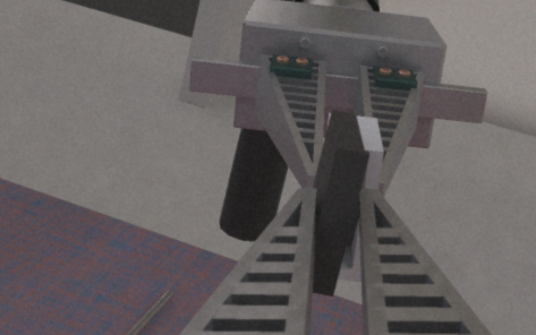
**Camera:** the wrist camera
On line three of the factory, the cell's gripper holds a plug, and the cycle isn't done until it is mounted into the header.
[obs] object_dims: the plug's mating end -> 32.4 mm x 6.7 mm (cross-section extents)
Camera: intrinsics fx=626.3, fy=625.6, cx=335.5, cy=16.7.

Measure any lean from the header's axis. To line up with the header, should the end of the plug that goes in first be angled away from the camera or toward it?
toward
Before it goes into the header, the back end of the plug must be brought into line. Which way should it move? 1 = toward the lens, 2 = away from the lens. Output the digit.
2
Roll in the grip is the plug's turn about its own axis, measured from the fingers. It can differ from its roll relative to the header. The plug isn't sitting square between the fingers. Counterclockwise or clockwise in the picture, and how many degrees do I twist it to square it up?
Counterclockwise, 13°
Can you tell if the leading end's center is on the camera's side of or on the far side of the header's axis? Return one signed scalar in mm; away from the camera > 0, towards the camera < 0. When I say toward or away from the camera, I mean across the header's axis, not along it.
-16.7
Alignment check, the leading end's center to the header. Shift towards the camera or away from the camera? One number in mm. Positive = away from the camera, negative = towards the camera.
16.7
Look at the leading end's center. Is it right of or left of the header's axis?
Left
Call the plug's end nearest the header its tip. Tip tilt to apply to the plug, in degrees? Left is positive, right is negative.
-2°
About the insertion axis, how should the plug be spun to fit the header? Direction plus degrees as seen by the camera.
CCW 6°
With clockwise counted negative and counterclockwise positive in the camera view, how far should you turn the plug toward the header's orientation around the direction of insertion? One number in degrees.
+6°
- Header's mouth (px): (347, 216)
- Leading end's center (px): (330, 169)
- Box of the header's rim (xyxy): [326, 160, 368, 269]
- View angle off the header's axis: 31°
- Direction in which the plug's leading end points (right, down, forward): [-0.05, -0.16, 0.99]
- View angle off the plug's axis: 23°
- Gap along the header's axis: 4.7 mm
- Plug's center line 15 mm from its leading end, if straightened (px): (330, 198)
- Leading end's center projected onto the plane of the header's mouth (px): (329, 161)
